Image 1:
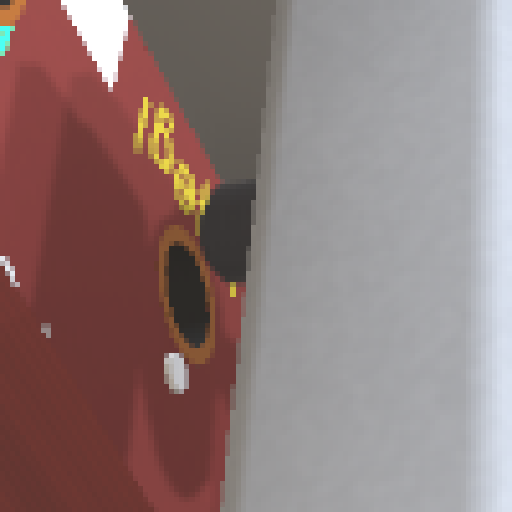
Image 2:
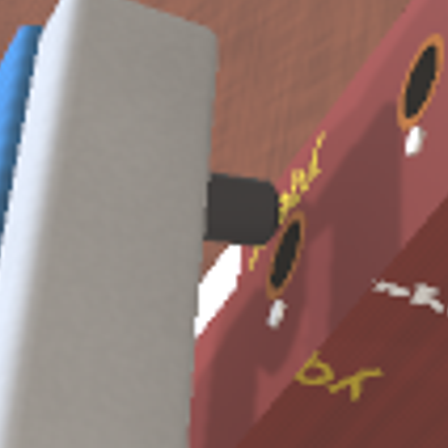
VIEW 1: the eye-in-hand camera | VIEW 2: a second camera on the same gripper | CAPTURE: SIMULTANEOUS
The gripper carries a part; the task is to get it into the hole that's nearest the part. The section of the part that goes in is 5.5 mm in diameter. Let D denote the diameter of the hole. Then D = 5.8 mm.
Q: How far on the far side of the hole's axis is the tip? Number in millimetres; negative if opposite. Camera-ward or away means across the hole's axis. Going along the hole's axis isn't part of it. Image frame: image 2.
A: 2.6
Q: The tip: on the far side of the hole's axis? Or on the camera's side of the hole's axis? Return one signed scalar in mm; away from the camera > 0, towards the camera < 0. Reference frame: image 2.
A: 2.6
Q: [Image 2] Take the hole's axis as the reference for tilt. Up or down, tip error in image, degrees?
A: Up 11°
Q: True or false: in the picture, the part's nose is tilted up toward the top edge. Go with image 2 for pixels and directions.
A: True
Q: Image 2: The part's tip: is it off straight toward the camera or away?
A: Away, by 5°.
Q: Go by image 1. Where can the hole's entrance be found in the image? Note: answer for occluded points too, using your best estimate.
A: [186, 294]
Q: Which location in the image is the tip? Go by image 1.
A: [217, 235]
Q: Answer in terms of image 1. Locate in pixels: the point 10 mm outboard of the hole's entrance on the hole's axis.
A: [358, 249]
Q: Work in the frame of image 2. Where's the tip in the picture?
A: [272, 214]
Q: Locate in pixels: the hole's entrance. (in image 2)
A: [286, 255]
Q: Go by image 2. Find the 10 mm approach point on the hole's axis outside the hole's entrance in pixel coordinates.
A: [172, 215]
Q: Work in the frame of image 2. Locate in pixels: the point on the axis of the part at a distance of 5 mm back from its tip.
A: [215, 207]
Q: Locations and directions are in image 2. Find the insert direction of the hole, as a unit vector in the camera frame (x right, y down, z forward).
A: [0.90, 0.37, 0.23]
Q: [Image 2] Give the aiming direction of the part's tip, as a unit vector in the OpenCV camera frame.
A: [0.91, 0.21, 0.36]
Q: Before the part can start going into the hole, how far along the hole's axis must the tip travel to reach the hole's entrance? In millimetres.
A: 1.5 mm
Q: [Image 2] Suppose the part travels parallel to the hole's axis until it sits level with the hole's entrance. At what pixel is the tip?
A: [288, 220]
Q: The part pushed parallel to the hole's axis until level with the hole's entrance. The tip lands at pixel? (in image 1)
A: [193, 241]
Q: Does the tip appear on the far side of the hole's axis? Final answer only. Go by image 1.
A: Yes
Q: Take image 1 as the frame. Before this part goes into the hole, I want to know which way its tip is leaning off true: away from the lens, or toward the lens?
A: Away from the lens
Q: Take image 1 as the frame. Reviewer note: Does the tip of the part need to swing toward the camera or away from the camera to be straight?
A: The tip needs to swing 11° toward the camera.
